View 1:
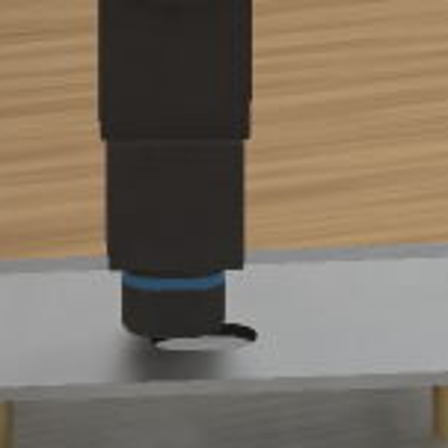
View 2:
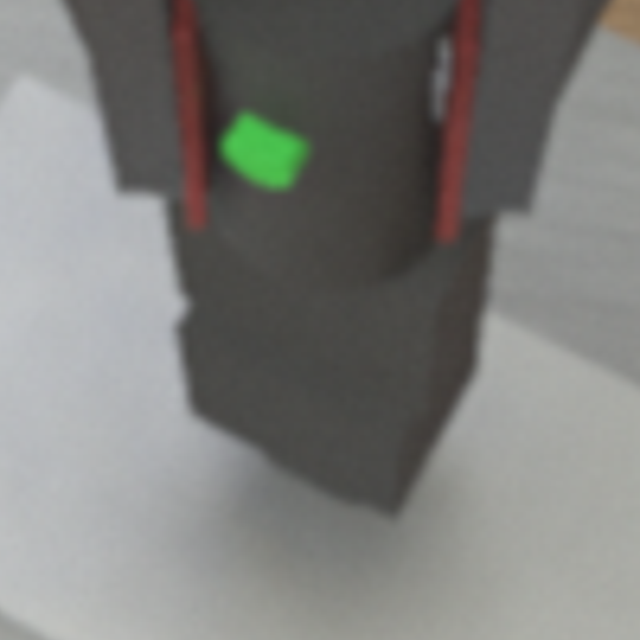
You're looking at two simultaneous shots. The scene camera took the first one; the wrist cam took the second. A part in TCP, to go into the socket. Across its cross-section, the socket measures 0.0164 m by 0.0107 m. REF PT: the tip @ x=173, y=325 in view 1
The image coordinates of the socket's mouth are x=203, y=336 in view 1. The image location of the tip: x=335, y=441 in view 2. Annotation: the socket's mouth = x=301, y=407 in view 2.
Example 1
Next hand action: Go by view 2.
Shift the part 3.1 mm left and 3.7 mm farther from the camera. Then guide it straight in.

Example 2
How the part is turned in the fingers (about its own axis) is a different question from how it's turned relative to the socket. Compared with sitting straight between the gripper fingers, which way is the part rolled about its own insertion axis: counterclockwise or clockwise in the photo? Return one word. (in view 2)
clockwise

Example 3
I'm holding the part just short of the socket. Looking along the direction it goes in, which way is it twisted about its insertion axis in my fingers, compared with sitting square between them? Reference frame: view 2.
Clockwise
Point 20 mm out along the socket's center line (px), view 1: x=199, y=213
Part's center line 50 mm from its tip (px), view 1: x=174, y=14
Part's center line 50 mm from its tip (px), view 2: x=328, y=207
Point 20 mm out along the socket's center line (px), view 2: x=301, y=331
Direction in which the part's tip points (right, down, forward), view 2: [0.04, 0.43, 0.90]
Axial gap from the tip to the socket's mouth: 1.3 mm
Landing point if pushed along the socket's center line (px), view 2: x=335, y=446
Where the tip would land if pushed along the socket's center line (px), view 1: x=173, y=333
